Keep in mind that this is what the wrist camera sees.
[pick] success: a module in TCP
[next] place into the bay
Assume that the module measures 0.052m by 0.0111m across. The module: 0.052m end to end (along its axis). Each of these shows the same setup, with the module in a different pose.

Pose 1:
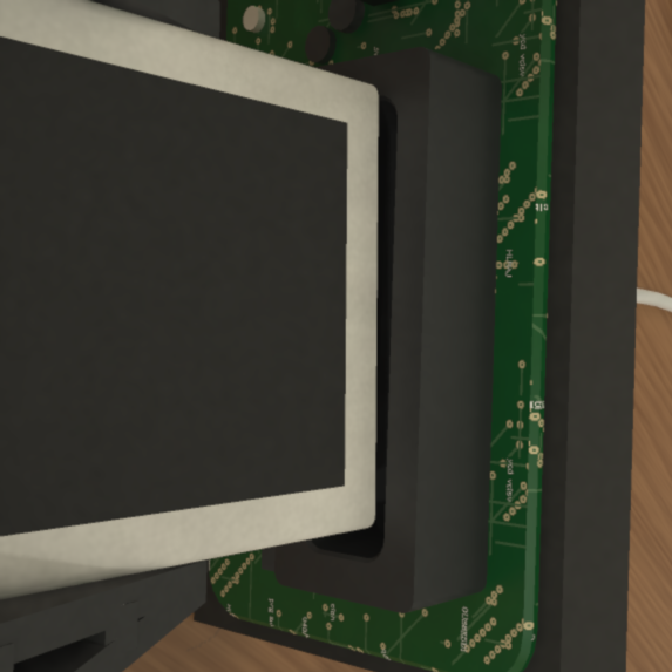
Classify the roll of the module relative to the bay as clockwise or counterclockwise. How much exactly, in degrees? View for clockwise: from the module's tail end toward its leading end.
1° counterclockwise

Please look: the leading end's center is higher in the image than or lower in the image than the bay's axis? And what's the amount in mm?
3 mm higher
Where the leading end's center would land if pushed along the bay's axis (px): [349, 306]
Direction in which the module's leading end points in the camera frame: [0.55, 0.01, 0.83]
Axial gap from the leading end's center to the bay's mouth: 1 mm

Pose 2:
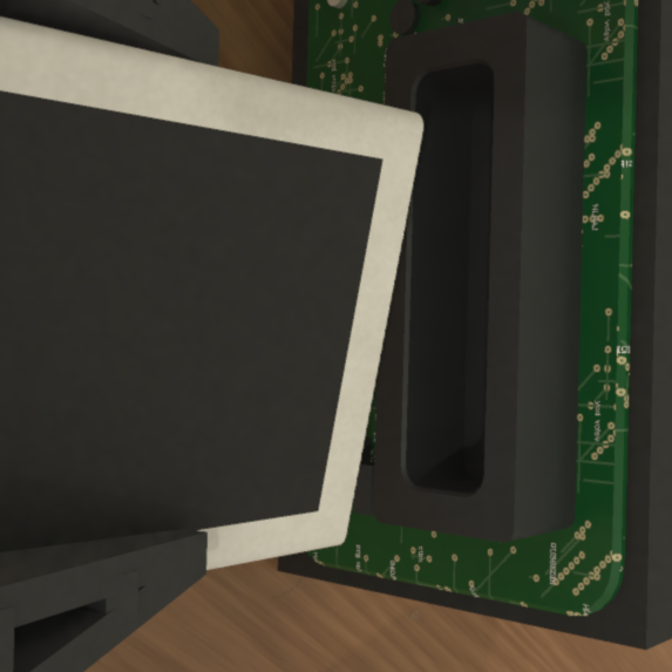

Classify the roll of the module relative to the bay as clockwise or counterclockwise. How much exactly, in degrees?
16° clockwise

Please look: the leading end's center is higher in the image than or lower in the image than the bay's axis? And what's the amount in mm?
7 mm lower
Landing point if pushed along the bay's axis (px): [430, 331]
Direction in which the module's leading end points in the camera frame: [0.63, 0.00, 0.78]
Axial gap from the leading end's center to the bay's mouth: 13 mm

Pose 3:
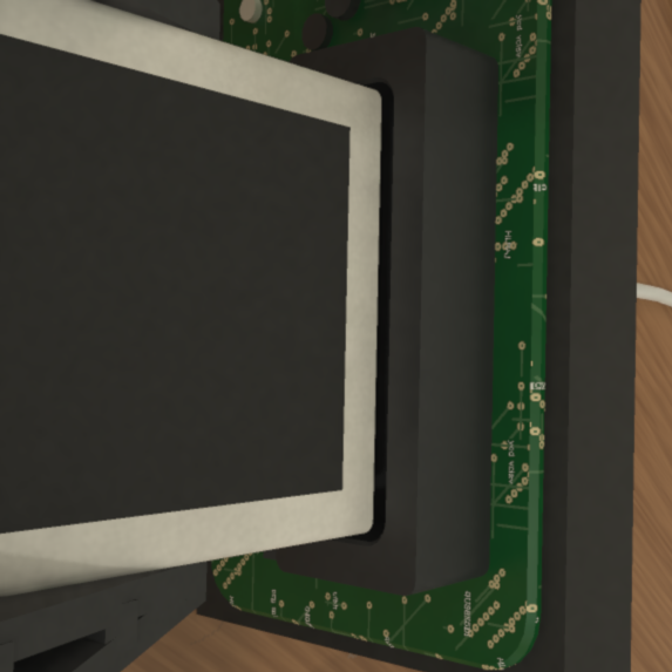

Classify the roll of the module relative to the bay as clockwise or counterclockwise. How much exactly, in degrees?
0°

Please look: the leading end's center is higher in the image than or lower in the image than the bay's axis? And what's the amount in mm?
0 mm
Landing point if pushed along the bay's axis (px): [347, 311]
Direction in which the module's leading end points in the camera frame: [0.56, 0.03, 0.83]
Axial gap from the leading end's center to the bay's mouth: 0 mm

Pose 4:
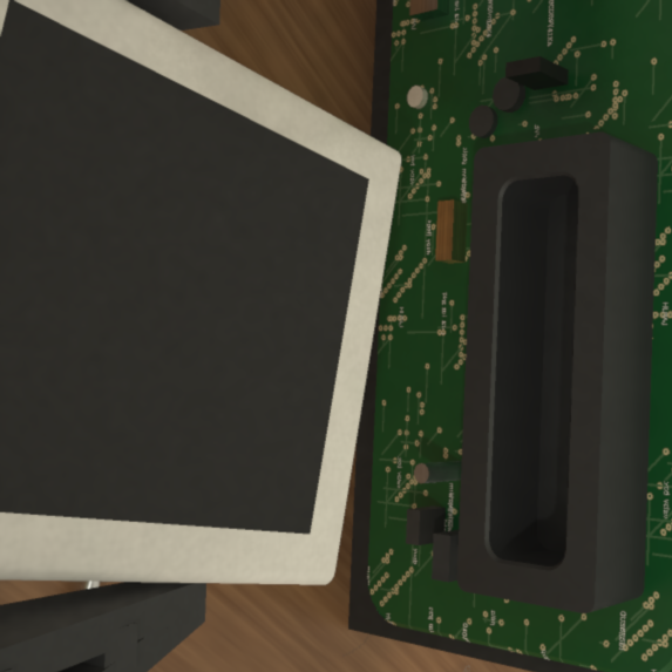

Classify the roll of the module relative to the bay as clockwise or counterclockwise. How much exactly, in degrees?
0°
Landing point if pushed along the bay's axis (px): [493, 367]
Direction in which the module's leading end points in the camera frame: [0.50, 0.21, 0.84]
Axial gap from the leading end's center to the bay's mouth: 29 mm

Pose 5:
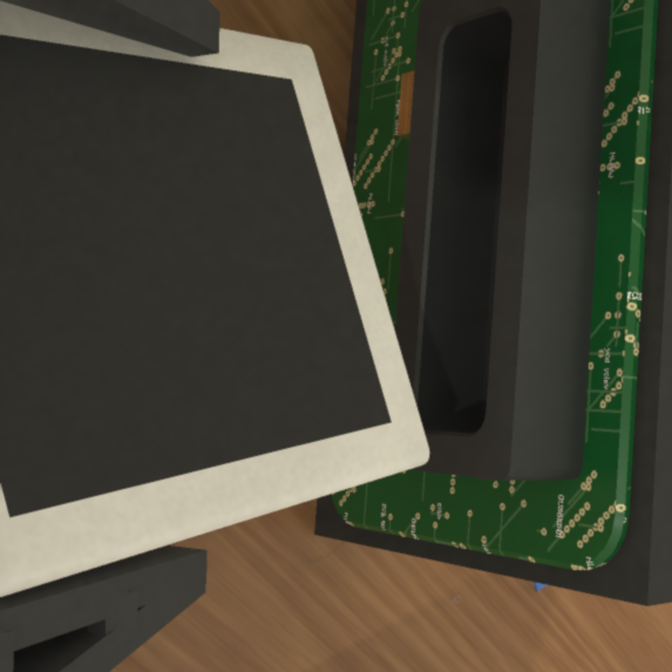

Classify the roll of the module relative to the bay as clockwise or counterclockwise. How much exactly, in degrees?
16° counterclockwise

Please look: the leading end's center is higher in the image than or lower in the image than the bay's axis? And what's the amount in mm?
8 mm lower
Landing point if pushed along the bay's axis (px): [437, 280]
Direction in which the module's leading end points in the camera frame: [0.52, -0.10, 0.85]
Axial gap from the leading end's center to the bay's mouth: 15 mm

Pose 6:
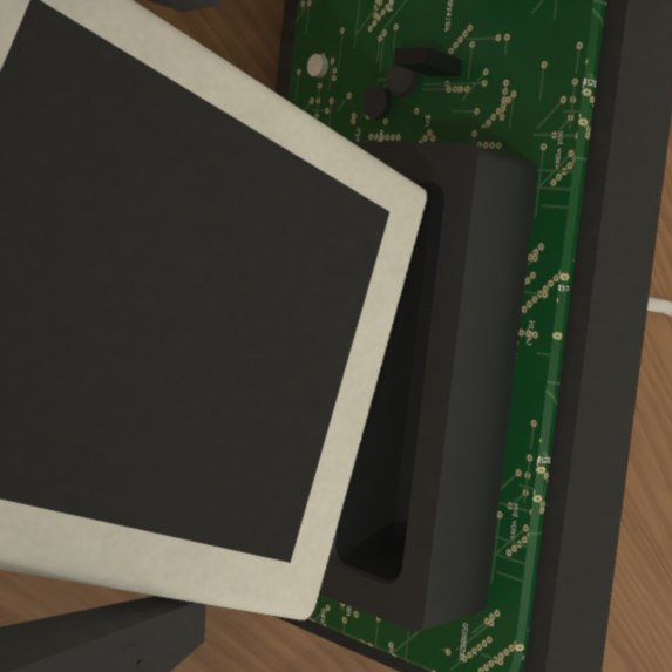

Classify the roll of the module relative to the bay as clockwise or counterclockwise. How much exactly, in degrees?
7° counterclockwise

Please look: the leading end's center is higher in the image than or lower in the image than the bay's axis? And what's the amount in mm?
1 mm lower
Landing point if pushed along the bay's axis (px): [440, 389]
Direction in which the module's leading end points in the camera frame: [0.57, 0.34, 0.75]
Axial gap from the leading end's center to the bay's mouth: 17 mm

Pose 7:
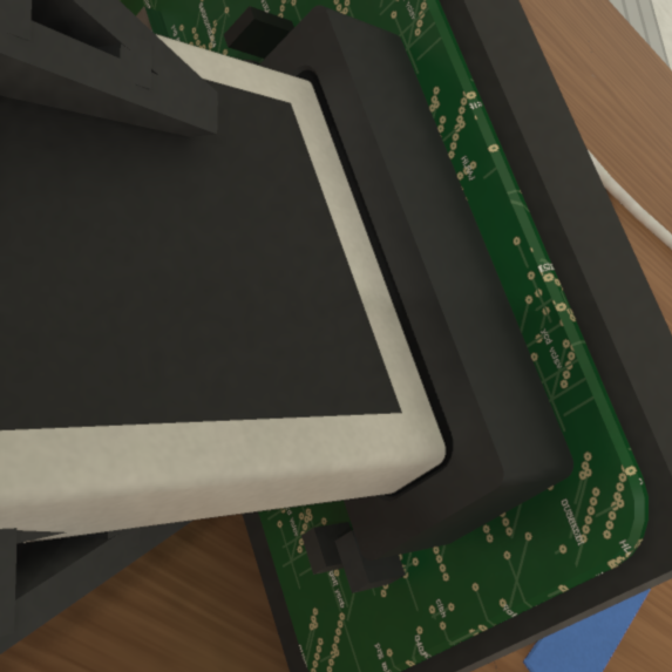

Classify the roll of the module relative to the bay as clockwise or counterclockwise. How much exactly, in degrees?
0°

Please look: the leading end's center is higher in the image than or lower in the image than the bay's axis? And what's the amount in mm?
0 mm
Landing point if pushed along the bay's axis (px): [348, 278]
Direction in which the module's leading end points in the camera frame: [0.56, 0.03, 0.83]
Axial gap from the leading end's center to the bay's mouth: 0 mm

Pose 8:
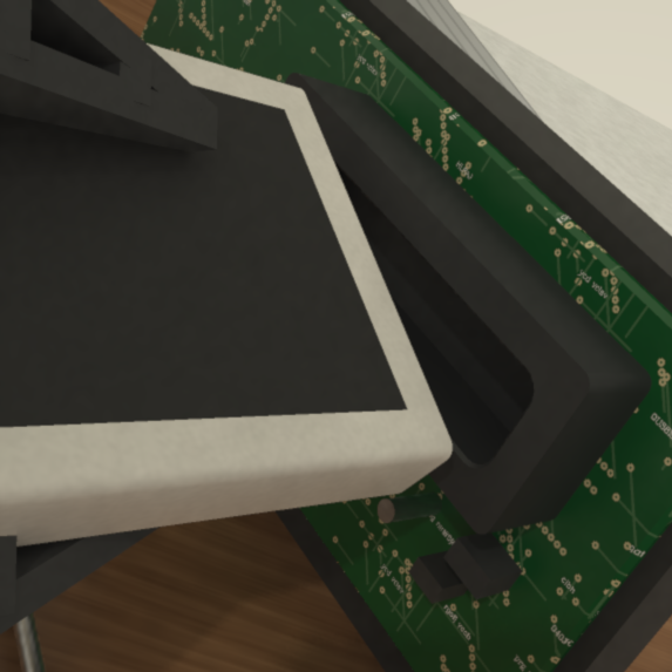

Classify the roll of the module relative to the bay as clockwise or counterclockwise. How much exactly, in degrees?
19° clockwise
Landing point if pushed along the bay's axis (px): [382, 284]
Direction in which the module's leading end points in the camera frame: [0.56, 0.03, 0.83]
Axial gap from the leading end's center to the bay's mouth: 6 mm
